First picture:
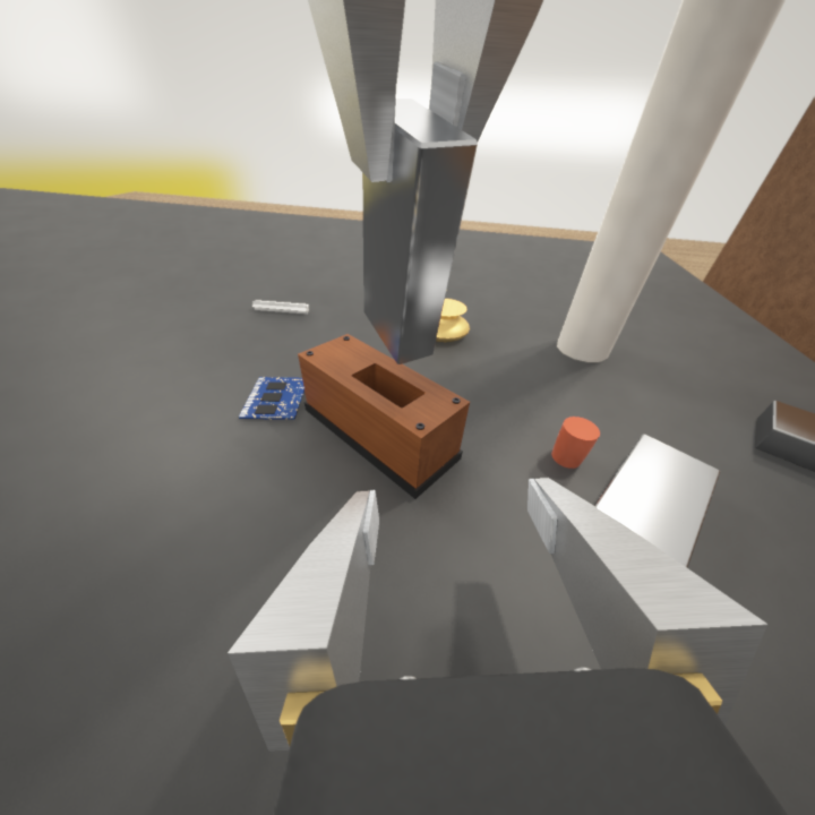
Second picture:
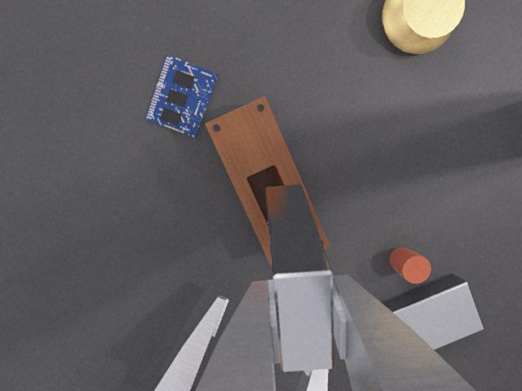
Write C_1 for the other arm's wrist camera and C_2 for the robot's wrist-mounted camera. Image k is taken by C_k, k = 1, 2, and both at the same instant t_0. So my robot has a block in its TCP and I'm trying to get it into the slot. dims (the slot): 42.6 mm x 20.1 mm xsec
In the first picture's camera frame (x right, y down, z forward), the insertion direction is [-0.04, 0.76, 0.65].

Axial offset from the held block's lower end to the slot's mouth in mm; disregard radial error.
34.4 mm

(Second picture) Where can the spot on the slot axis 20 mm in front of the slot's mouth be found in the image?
[277, 206]

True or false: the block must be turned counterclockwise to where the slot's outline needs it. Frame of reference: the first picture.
True

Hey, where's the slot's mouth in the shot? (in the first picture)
[387, 383]

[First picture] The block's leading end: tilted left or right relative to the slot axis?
left

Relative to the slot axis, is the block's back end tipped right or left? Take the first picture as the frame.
right

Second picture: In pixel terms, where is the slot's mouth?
[274, 201]

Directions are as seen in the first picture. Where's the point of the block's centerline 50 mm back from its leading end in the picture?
[406, 232]

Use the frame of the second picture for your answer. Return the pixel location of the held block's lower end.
[285, 220]

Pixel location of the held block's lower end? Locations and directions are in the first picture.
[397, 333]

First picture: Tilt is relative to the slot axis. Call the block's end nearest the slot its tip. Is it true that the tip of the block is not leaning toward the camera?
Yes

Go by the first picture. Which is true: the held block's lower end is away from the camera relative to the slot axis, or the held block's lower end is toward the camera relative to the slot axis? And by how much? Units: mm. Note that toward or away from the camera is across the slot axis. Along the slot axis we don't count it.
toward, 4.0 mm

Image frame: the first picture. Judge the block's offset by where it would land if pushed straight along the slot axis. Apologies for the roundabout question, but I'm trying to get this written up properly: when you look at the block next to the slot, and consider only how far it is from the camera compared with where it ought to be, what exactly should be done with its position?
Move it farther from the camera

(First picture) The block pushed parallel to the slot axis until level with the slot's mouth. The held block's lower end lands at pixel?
[395, 388]

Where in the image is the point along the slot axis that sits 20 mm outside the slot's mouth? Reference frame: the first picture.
[387, 353]

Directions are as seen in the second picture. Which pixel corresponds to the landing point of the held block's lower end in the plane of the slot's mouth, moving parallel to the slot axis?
[278, 209]

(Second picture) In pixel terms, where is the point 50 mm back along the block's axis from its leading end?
[295, 270]

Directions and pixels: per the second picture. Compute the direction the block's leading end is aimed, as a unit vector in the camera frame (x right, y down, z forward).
[0.01, -0.37, 0.93]
